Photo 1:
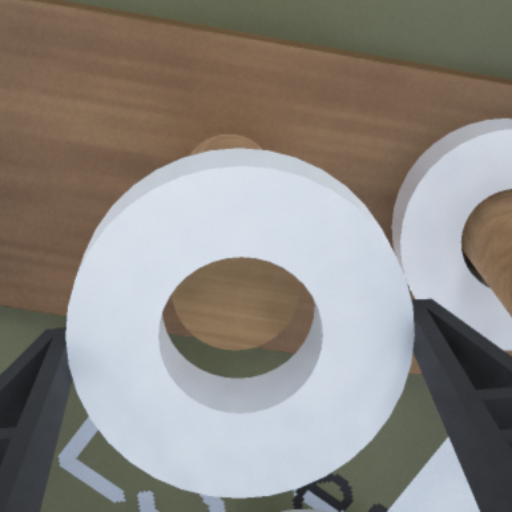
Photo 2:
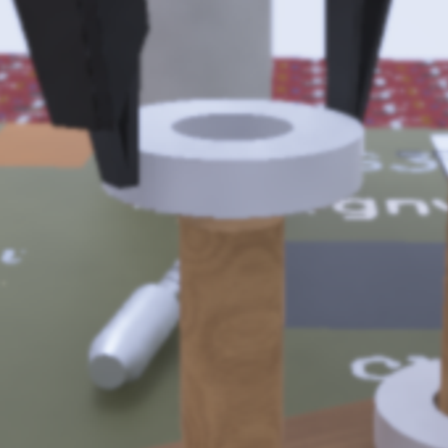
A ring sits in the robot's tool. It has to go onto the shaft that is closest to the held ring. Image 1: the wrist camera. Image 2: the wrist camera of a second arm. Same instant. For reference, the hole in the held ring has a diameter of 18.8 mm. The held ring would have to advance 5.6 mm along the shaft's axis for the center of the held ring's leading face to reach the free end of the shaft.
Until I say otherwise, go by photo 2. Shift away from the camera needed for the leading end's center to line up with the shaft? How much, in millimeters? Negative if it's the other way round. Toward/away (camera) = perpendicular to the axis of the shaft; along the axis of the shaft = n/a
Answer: 0
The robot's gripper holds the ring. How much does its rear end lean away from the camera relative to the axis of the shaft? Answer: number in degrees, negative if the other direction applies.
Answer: 0
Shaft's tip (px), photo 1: (235, 289)
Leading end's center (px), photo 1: (238, 306)
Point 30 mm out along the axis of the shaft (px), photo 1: (243, 407)
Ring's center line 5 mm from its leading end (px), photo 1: (239, 323)
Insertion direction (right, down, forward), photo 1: [-0.02, -0.13, 0.99]
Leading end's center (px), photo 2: (232, 179)
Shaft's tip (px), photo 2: (232, 214)
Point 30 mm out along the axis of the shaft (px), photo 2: (231, 22)
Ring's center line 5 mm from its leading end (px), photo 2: (232, 148)
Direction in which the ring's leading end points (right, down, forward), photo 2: [-0.02, 0.97, 0.25]
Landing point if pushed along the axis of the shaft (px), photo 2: (232, 214)
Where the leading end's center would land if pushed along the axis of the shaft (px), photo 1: (237, 288)
